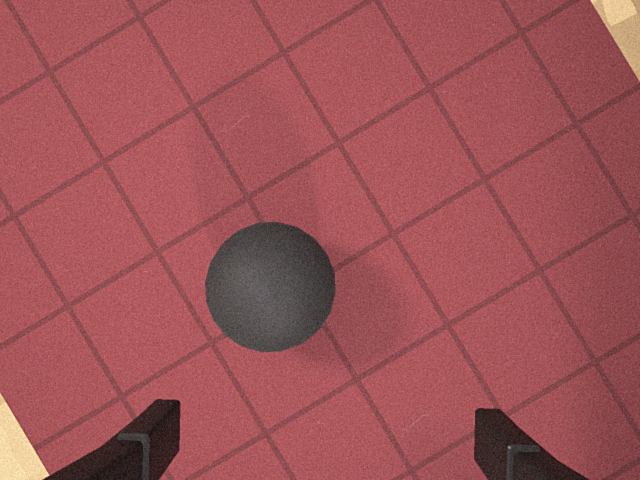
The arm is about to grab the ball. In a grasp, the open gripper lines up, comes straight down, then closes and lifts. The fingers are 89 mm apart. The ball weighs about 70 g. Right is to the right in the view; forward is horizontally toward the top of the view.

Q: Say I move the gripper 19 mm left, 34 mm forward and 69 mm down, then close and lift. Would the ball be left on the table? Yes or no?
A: No

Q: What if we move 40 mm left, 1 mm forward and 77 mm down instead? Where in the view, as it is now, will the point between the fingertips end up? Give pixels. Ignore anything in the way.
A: (242, 358)

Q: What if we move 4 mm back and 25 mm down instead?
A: (326, 411)
